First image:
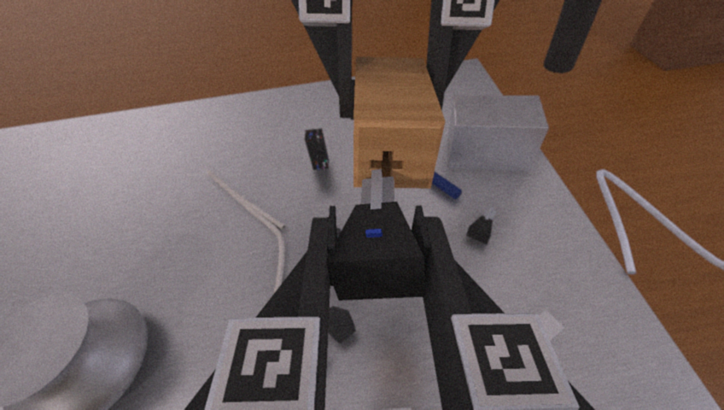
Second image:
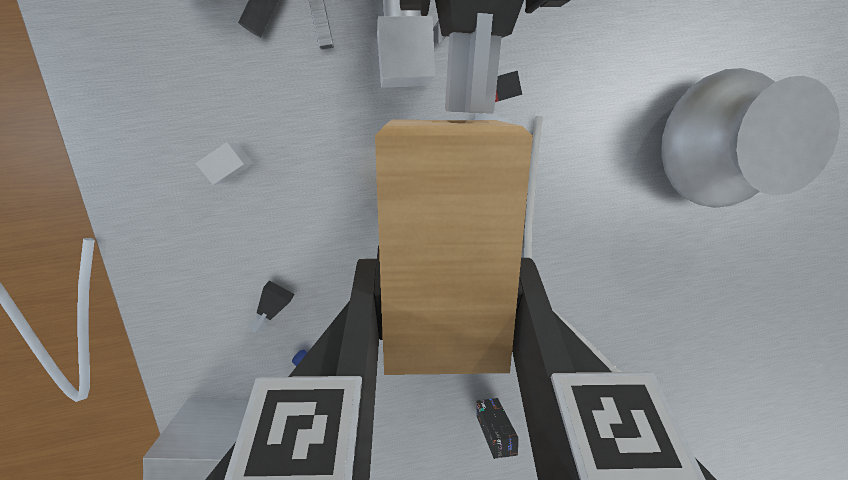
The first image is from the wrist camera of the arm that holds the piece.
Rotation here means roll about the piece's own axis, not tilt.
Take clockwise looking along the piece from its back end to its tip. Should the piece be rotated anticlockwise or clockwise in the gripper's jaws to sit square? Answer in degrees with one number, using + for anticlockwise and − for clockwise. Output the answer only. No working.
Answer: -10.0
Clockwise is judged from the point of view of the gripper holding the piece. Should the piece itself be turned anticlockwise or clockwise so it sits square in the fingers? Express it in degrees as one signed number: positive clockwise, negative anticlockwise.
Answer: 10.0
